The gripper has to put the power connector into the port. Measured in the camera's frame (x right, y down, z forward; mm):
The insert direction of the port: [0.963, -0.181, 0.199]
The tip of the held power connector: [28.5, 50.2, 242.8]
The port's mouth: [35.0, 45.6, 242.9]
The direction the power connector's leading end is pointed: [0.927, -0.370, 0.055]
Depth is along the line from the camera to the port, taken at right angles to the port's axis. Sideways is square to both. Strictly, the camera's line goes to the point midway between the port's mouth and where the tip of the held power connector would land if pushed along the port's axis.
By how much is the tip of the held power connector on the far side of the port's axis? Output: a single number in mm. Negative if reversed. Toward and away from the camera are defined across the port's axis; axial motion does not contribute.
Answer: 2.0
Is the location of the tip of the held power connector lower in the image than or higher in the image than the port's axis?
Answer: Lower
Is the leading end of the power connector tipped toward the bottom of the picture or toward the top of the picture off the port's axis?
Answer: Up
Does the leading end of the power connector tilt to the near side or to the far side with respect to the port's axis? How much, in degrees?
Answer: Near side, 11 degrees
